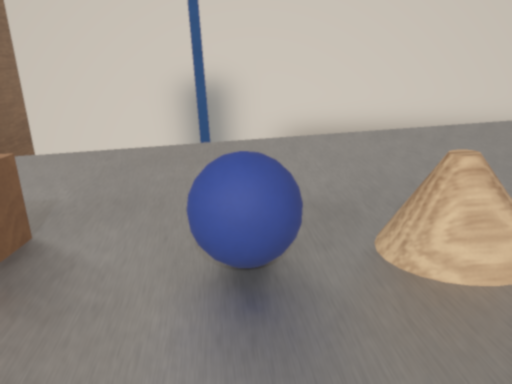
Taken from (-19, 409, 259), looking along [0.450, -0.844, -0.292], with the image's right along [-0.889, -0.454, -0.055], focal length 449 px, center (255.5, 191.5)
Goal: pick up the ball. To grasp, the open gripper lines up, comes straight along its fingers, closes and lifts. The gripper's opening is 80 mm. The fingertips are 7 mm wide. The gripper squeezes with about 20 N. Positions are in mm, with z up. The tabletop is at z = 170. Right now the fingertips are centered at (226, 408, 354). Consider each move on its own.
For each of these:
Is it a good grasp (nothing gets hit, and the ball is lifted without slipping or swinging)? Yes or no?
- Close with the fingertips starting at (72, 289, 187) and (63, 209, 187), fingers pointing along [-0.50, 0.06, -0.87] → Yes
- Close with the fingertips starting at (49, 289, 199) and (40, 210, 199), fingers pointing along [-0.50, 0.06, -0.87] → No
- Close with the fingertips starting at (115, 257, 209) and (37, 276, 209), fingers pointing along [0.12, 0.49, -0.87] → No
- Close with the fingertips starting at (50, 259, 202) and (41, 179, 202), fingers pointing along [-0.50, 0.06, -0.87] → No
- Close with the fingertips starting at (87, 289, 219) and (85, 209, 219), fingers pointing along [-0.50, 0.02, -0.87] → No
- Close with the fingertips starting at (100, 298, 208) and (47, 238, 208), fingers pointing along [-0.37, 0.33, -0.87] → No
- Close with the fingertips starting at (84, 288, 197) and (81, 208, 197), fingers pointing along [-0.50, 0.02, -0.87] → Yes
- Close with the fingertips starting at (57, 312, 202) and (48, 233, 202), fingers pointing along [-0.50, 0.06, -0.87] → No
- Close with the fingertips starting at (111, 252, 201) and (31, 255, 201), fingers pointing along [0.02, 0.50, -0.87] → Yes
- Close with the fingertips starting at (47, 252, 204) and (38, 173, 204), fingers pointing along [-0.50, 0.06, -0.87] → No
